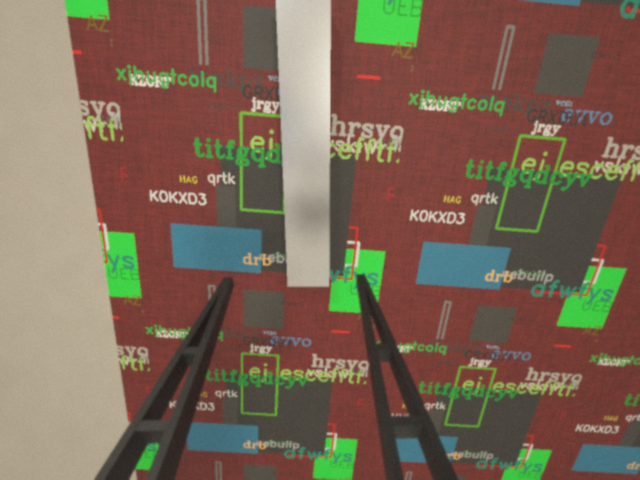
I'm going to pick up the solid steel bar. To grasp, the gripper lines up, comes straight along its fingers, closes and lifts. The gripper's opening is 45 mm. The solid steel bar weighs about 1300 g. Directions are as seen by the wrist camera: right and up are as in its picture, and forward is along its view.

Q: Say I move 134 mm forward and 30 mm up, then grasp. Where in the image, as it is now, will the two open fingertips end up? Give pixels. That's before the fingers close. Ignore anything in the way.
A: [283, 221] and [336, 220]

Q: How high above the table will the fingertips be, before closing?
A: 6 mm

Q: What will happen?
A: It swings in the fingers, since they grip too far from its center of mass.

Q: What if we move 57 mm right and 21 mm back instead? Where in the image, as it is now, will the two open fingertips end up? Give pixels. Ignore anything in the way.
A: [406, 291] and [561, 288]

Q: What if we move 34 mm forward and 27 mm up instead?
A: [255, 214] and [347, 212]

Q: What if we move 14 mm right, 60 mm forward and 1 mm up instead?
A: [289, 265] and [366, 263]

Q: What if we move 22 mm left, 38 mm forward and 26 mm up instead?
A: [213, 218] and [303, 215]
